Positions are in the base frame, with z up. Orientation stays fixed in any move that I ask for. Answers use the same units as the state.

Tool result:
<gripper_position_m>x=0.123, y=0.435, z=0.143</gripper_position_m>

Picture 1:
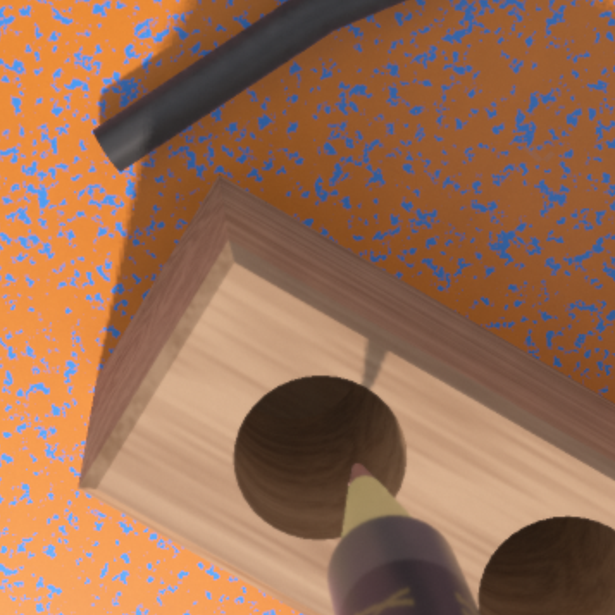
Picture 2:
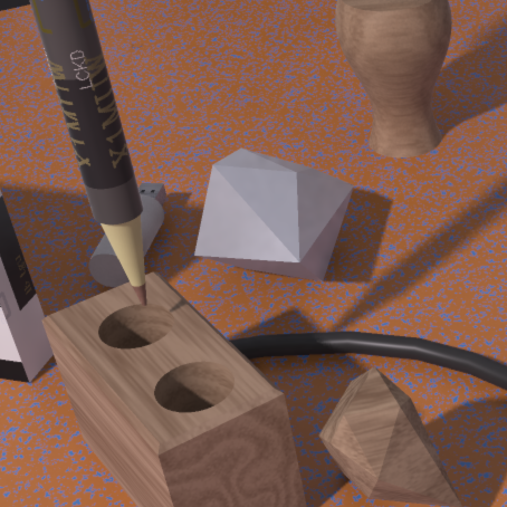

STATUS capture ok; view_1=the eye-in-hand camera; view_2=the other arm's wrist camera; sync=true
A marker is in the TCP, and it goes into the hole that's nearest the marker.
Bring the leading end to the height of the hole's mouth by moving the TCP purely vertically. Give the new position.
x=0.123, y=0.435, z=0.137
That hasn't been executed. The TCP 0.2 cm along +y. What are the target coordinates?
x=0.123, y=0.437, z=0.143
